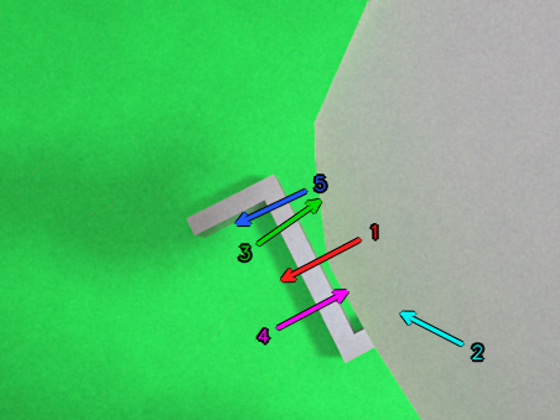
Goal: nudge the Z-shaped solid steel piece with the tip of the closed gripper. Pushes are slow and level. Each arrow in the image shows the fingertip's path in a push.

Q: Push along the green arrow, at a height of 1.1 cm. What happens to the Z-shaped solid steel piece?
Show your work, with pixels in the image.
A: The push goes from (258, 243) to (318, 201).
In the image, it goes mostly right.
The center of mass is at (310, 266).
The push's line passes above the center of mass.
Pushing right, above the center of mass, turns it clockwise.
Answer: It slides, and turns clockwise by about 25° (seen from above).
